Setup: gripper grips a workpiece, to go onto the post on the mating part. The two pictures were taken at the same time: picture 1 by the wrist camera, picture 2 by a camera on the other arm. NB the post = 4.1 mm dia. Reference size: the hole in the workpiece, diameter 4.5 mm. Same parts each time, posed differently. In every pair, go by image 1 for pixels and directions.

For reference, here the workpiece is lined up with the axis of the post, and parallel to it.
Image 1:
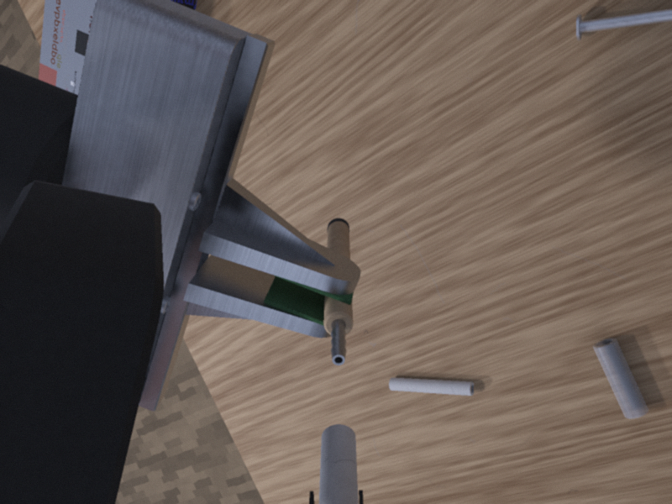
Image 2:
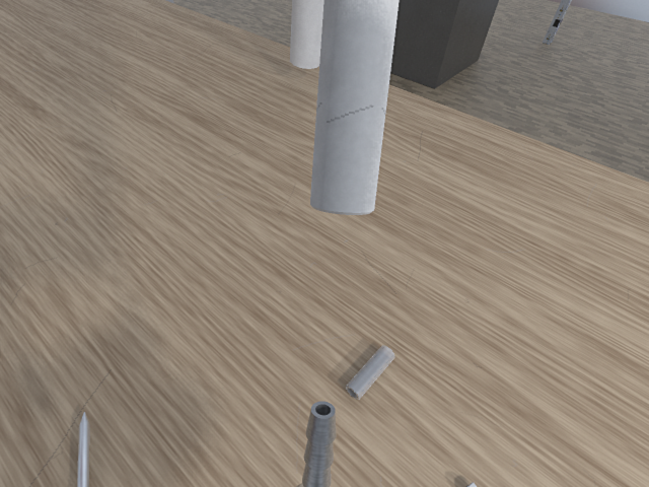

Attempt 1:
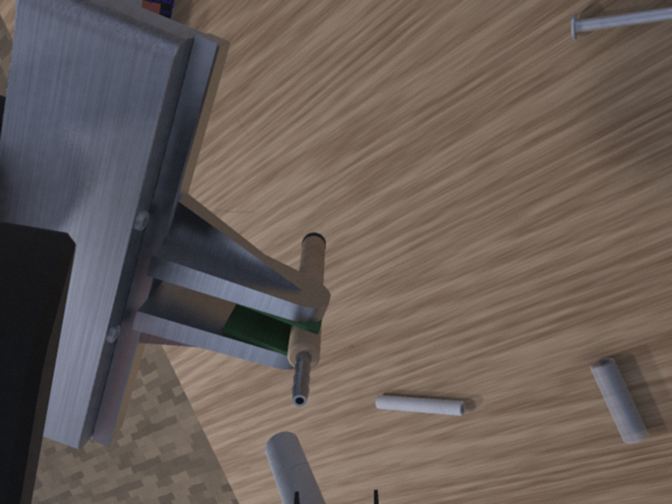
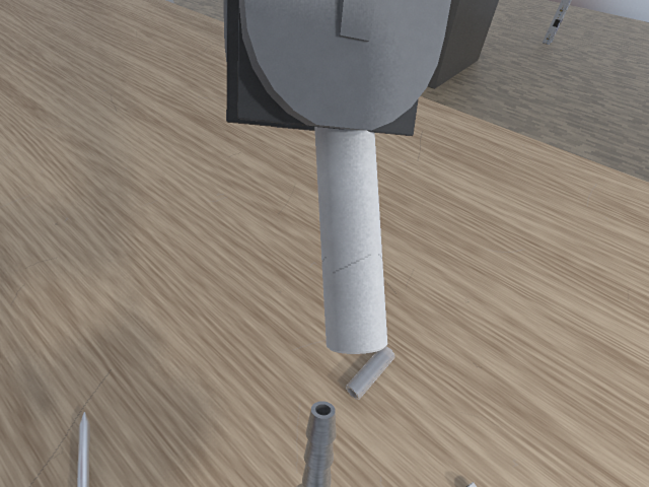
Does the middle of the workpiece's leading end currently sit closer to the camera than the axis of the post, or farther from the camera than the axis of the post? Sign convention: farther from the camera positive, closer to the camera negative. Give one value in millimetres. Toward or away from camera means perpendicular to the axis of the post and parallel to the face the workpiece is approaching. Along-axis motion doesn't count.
2.6
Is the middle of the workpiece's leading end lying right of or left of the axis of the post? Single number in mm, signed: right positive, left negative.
-2.8
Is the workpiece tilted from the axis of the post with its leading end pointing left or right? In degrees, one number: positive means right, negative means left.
-19.5
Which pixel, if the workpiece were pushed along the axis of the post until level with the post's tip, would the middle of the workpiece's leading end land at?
(286, 408)
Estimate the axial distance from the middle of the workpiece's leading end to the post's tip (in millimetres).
11.1 mm

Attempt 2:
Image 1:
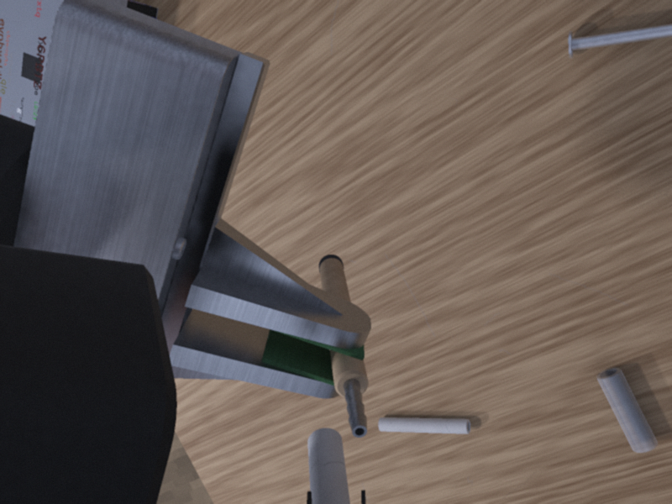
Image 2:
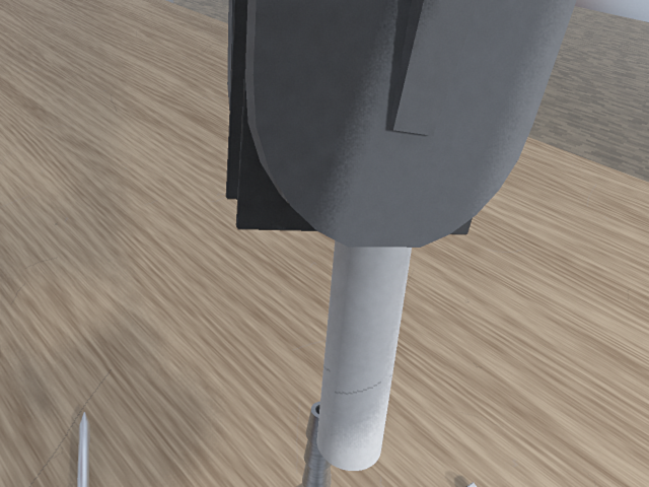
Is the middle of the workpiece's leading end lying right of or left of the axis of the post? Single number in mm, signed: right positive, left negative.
-7.5
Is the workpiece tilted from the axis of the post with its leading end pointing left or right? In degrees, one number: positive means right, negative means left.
0.0
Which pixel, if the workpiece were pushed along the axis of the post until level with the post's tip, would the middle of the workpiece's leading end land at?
(324, 435)
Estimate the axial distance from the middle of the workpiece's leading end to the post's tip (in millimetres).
1.5 mm

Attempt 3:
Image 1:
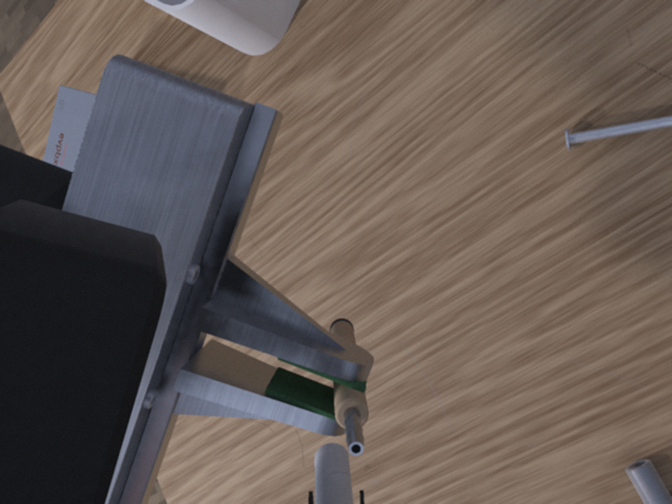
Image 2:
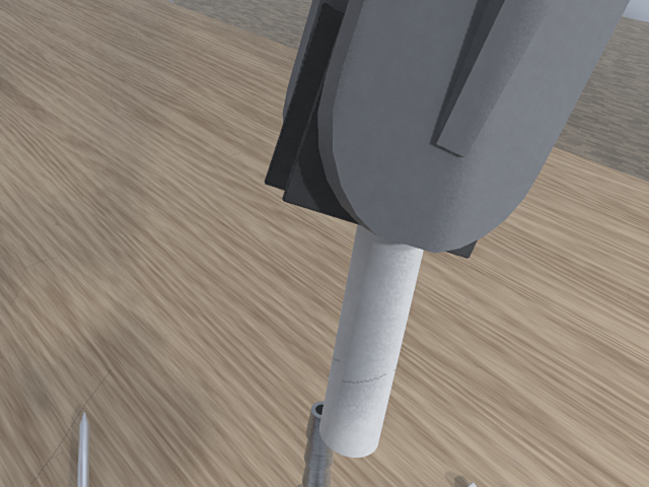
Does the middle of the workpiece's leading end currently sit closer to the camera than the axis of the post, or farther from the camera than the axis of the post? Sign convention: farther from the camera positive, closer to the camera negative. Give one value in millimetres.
1.1
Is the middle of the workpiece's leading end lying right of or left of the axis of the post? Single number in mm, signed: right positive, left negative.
-5.2
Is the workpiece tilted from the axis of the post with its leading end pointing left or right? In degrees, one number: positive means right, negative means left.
-0.3
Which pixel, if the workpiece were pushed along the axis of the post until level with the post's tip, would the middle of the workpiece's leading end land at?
(331, 456)
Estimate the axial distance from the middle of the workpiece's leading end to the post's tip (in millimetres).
0.4 mm

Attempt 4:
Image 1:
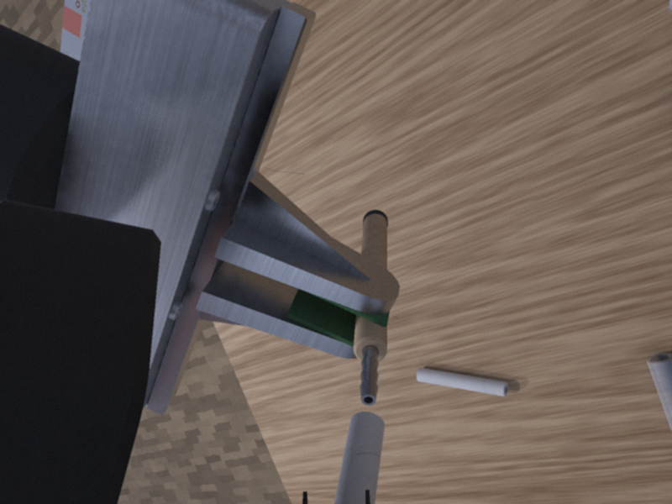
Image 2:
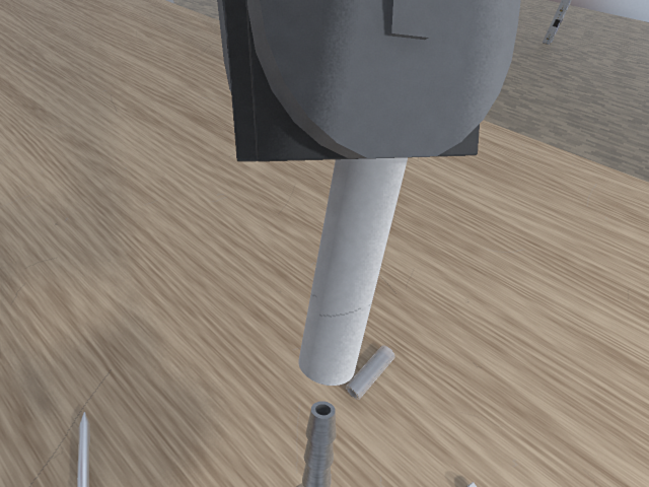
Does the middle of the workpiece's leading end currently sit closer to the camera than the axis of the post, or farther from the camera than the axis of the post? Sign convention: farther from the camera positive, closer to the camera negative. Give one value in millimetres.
-0.1
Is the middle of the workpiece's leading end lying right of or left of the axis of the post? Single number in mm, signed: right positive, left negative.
0.0
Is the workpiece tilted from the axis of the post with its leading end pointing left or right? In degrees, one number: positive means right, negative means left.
5.5
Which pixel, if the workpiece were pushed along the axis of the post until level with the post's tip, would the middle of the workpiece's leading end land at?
(368, 399)
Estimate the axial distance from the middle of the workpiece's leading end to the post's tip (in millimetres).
6.5 mm

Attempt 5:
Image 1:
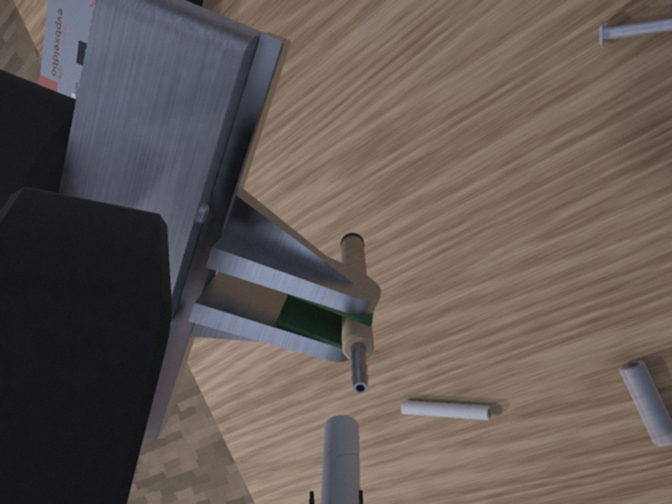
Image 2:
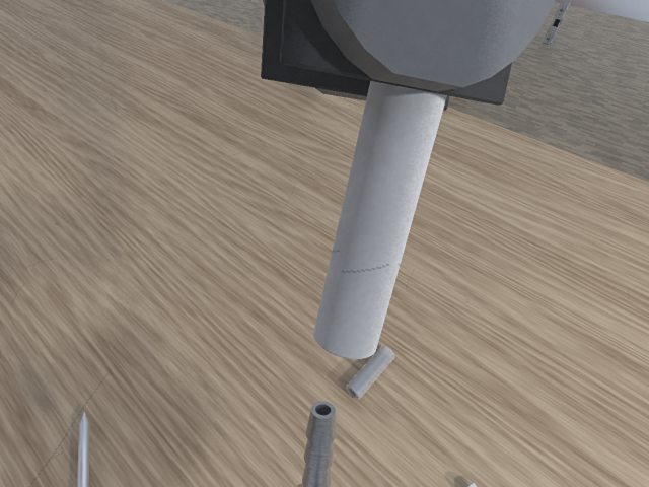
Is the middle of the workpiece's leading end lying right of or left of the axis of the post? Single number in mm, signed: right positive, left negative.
-4.3
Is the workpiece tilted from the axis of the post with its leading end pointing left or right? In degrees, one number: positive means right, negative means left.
1.2
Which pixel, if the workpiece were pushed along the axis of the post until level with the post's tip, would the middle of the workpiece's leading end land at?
(341, 388)
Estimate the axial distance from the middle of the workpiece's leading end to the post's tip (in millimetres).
12.6 mm
